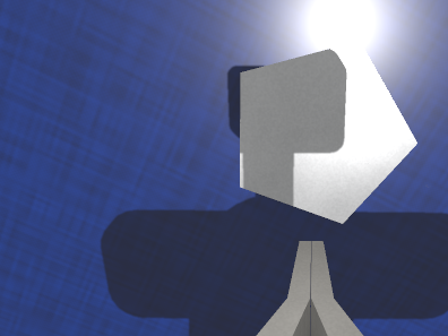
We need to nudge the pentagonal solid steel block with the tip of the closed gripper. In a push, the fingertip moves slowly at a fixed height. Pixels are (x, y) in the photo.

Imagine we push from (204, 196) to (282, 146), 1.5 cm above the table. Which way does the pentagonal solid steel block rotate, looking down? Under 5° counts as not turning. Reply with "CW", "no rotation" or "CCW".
no rotation
